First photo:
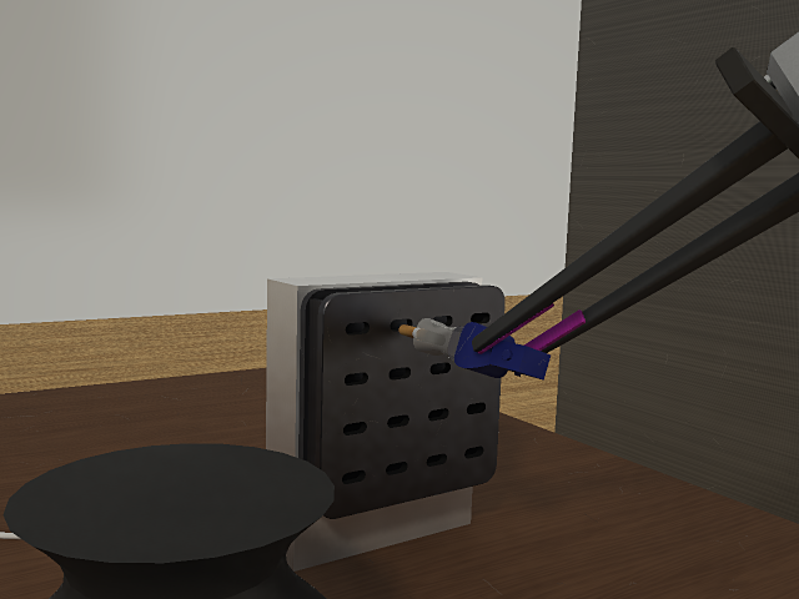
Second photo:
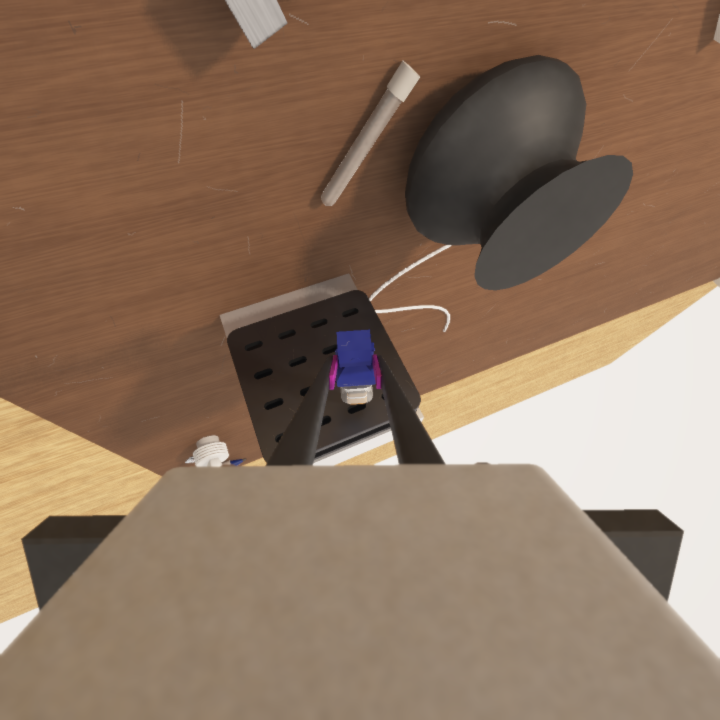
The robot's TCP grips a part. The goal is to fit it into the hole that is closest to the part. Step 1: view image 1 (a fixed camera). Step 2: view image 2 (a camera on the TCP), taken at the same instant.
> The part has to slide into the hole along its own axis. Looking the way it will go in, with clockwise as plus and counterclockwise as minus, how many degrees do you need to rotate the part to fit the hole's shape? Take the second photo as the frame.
-19.1°
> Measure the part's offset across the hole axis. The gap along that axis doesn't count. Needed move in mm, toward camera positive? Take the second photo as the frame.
2.0 mm
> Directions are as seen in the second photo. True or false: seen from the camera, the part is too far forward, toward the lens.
False
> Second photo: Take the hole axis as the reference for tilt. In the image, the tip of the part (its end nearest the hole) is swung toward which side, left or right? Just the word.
right
